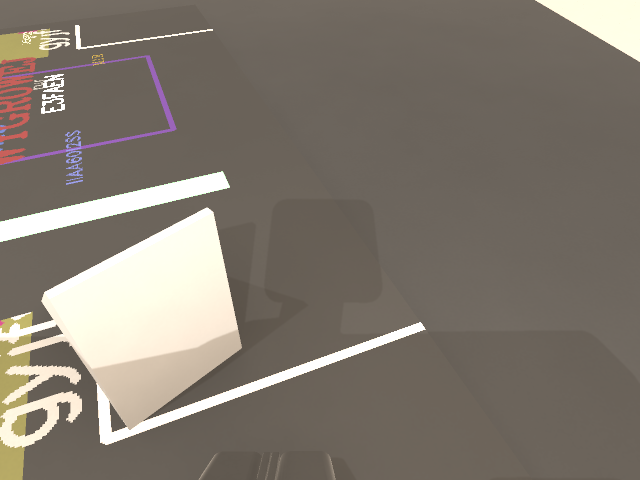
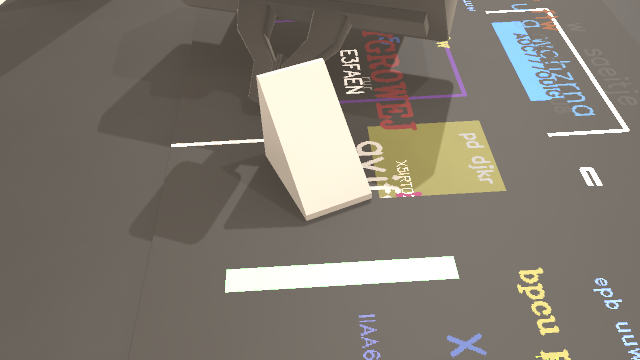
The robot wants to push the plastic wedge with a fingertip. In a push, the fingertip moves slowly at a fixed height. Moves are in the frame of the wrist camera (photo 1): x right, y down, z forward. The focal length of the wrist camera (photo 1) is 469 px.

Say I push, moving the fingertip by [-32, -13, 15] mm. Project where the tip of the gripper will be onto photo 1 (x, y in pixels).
[132, 379]

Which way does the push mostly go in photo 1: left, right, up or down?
left

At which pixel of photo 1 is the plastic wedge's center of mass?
[136, 304]

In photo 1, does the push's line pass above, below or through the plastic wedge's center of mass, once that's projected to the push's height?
Below it

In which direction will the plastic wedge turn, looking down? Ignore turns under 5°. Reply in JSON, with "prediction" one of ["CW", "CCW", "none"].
{"prediction": "CW"}
